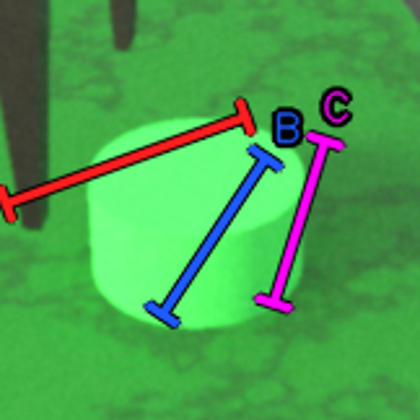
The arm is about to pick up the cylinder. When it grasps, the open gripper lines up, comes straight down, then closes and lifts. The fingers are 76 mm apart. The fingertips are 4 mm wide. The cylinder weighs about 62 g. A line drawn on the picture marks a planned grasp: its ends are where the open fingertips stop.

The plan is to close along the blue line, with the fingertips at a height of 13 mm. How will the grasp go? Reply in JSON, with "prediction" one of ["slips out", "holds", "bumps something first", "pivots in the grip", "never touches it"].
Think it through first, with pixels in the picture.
Open fingertips: (162, 314) and (265, 158)
Way in: clear.
The fingers overlap it by 15 mm from their tips.
Width at the pads: 54 mm
Once gripped, the pads press on it about 5° from head-on.
Weight: about 62 g
Center of mass: (196, 220), 6 mm horizontally from the middle of where it's gripped
The pads can hold that.
Answer: {"prediction": "holds"}
